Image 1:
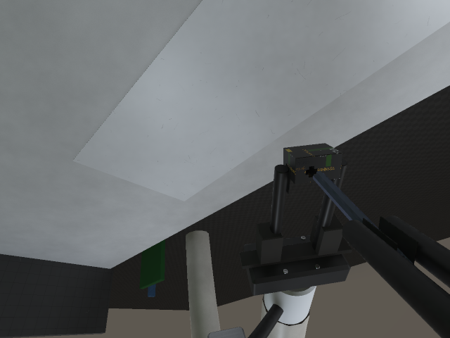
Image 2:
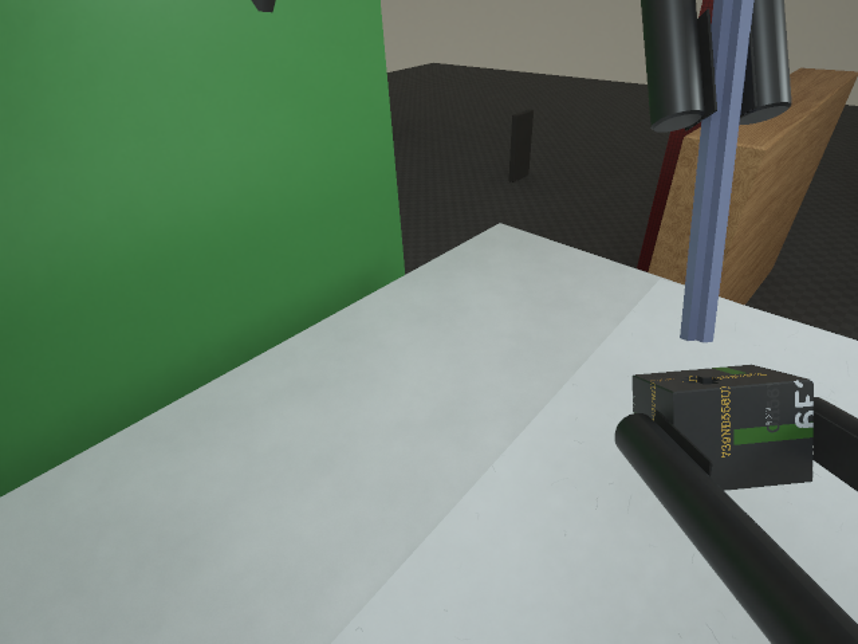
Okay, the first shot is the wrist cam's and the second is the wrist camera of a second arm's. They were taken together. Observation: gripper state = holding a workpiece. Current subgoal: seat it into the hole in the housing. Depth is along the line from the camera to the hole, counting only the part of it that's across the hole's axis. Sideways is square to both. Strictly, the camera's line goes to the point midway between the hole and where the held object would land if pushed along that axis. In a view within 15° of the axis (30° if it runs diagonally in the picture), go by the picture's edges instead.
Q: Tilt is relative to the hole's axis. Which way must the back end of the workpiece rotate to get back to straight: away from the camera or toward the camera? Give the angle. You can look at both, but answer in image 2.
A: Away from the camera, 6°

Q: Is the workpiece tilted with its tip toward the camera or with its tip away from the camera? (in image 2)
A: It's tilted 6° with its tip away from the camera.

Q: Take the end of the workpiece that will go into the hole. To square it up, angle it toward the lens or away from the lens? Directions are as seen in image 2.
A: Toward the lens

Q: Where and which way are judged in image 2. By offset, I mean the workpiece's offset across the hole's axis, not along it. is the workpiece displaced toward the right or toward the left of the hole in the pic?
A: toward the left

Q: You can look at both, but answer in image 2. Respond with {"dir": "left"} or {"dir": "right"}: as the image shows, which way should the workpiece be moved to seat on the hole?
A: {"dir": "right"}

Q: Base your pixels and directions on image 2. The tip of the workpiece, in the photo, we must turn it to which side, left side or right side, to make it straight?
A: right

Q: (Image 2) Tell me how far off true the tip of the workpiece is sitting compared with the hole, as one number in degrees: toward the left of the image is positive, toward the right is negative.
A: 6°

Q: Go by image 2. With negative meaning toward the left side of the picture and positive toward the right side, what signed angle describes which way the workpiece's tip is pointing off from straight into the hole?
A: -6°

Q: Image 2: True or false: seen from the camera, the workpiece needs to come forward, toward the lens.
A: True

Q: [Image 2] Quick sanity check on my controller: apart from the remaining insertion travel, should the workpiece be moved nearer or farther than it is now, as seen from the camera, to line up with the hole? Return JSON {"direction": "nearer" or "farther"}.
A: {"direction": "nearer"}
